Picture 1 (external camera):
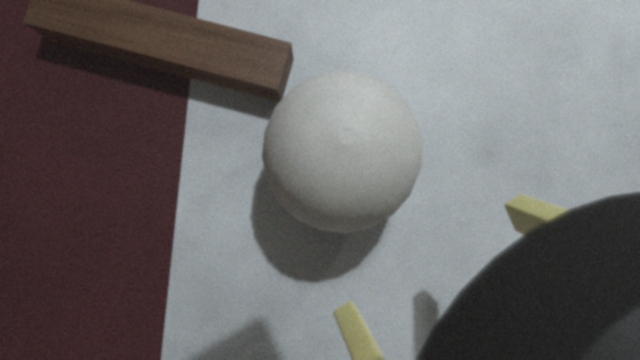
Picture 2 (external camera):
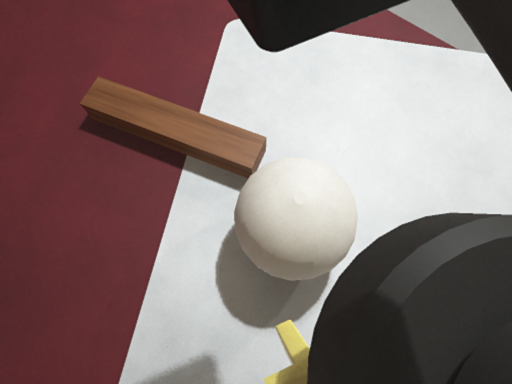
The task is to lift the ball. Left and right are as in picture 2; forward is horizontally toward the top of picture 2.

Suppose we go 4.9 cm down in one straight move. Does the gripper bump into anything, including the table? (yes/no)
no
